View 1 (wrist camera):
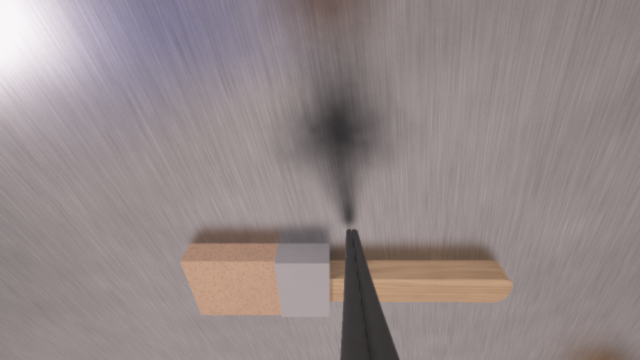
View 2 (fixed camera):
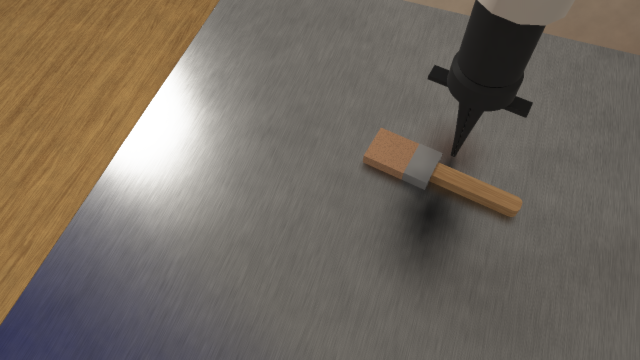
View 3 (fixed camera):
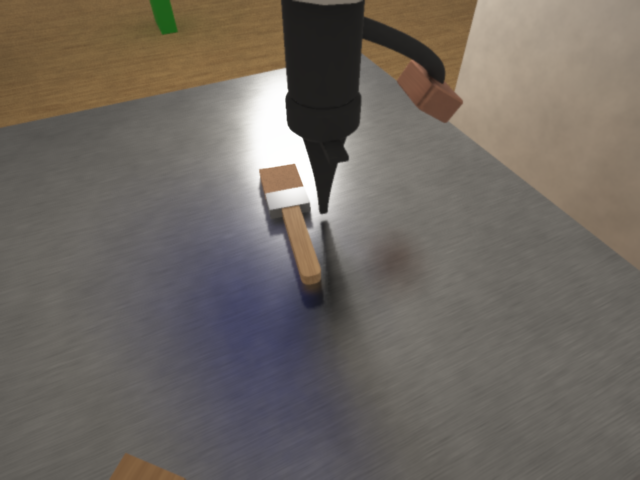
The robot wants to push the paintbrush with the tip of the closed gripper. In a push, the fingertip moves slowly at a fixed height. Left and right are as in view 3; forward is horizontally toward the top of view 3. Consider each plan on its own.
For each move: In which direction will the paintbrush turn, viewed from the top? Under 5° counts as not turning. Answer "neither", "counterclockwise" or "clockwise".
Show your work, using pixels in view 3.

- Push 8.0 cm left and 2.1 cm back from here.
Center of mass: (289, 208)
Path: (323, 212) to (243, 228)
Looking along the push, its line passes 1.4 cm left of the center of mass.
Pushing on the left turns it clockwise.
Answer: clockwise

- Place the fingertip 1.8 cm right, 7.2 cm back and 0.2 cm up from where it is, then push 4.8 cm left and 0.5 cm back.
Center of mass: (289, 208)
Path: (344, 265) to (290, 270)
Looking along the push, its line passes 8.3 cm left of the center of mass.
Pushing on the left turns it clockwise.
Answer: clockwise

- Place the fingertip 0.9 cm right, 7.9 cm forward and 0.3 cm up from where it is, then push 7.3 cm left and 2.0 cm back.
Center of mass: (289, 208)
Path: (330, 163) to (266, 174)
Looking along the push, its line passes 6.0 cm right of the center of mass.
Pushing on the right turns it counterclockwise.
Answer: counterclockwise

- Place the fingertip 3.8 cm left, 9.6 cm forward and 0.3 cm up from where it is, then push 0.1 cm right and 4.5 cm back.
Center of mass: (289, 208)
Path: (290, 155) to (289, 179)
Looking along the push, its line passes 0.1 cm right of the center of mass.
That leaves almost no lever to turn it.
Answer: neither

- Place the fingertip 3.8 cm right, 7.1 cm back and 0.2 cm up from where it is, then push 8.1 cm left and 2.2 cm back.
Center of mass: (289, 208)
Path: (365, 265) to (274, 285)
Looking along the push, its line passes 9.3 cm left of the center of mass.
Pushing on the left turns it clockwise.
Answer: clockwise

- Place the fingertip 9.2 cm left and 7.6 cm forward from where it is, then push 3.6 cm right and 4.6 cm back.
Center of mass: (289, 208)
Path: (243, 167) to (271, 193)
Looking along the push, its line passes 0.1 cm right of the center of mass.
The fingertip meets that side 67° from head-on, so it slides along it, and the force ends up left of the center of mass.
That turns it clockwise.
Answer: clockwise
